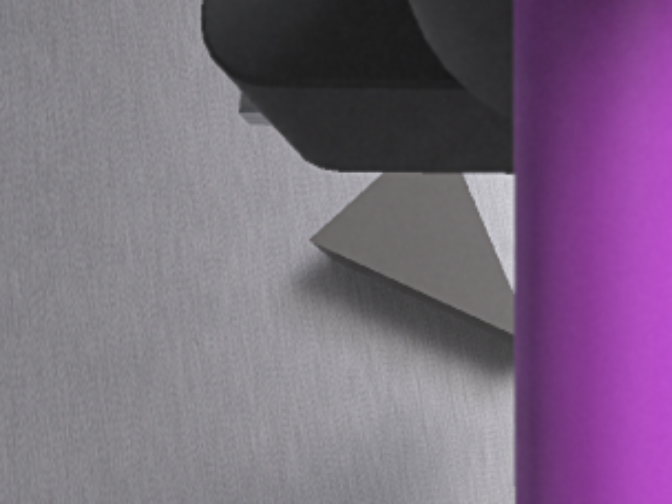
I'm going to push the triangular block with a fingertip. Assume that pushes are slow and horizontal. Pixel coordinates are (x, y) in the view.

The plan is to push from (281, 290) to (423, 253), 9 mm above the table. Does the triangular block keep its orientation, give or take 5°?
No.
